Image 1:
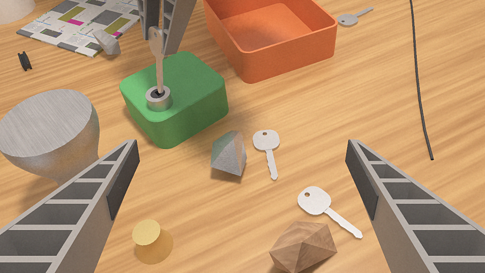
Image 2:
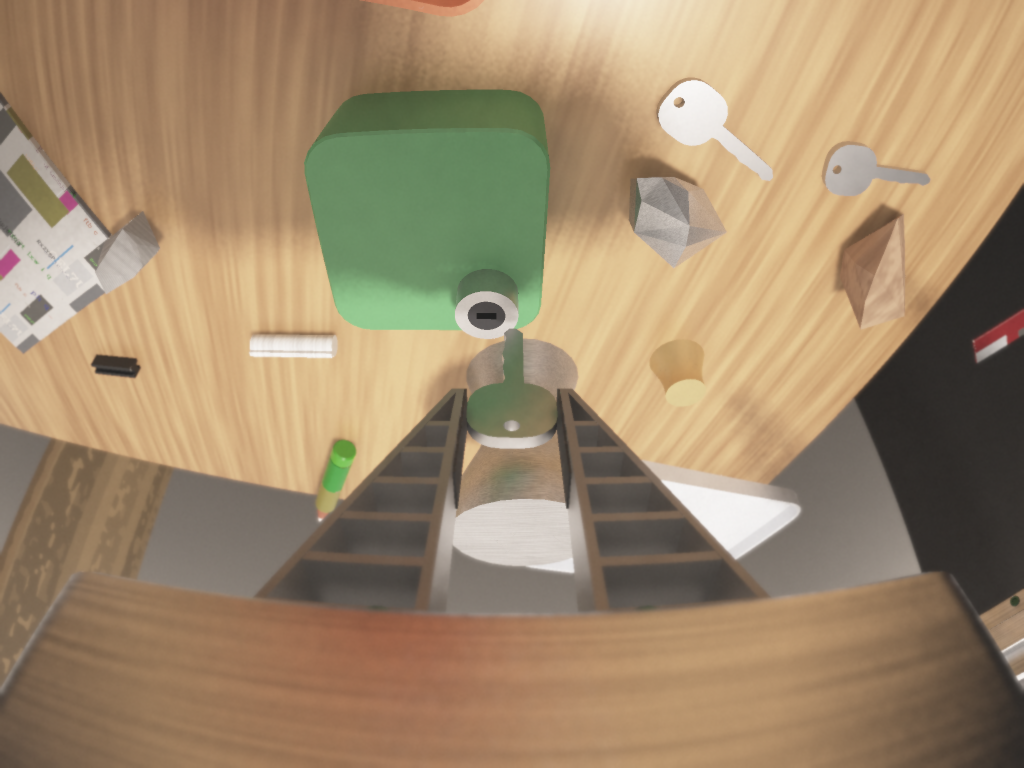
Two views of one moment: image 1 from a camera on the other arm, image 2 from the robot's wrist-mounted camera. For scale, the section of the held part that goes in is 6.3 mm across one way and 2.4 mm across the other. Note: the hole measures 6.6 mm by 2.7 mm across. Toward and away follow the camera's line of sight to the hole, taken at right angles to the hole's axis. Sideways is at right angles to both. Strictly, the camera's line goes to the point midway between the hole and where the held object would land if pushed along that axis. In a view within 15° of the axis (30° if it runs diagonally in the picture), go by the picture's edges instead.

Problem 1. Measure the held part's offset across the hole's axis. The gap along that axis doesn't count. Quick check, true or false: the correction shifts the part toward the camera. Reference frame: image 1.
False

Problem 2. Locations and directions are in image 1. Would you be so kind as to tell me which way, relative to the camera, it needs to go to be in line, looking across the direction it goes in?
Away from the camera

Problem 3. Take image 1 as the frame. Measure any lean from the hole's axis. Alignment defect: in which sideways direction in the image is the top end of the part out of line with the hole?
Right

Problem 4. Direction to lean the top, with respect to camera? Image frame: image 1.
Toward the camera.

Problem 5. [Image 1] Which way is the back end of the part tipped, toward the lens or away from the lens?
Away from the lens

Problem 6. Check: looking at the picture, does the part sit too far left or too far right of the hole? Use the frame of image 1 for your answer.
Too far right

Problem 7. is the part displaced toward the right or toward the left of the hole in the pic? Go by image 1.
toward the right
